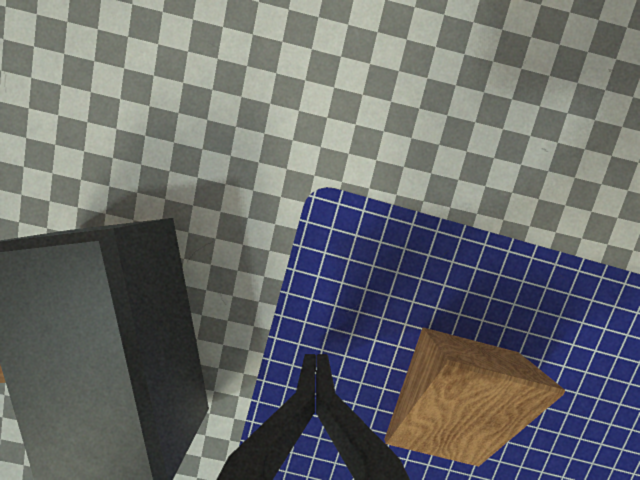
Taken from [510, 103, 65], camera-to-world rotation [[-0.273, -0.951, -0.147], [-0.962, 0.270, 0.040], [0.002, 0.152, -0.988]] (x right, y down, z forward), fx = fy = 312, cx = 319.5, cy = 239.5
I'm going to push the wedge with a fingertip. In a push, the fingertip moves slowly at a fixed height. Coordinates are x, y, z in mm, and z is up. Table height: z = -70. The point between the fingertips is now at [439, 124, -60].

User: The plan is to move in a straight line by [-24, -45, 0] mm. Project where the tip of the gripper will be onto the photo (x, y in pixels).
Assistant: [428, 387]

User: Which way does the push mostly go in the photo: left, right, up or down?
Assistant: right

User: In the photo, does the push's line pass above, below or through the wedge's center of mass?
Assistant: Through it

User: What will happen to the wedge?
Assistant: It slides along with almost no turn.

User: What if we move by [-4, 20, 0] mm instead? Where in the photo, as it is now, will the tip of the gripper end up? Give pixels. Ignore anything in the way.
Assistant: [274, 383]

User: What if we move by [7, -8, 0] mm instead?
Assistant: [329, 345]

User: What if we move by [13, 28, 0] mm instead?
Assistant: [244, 353]

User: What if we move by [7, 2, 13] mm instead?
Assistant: [305, 368]

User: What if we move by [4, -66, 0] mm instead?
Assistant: [463, 316]

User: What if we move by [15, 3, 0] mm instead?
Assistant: [298, 333]
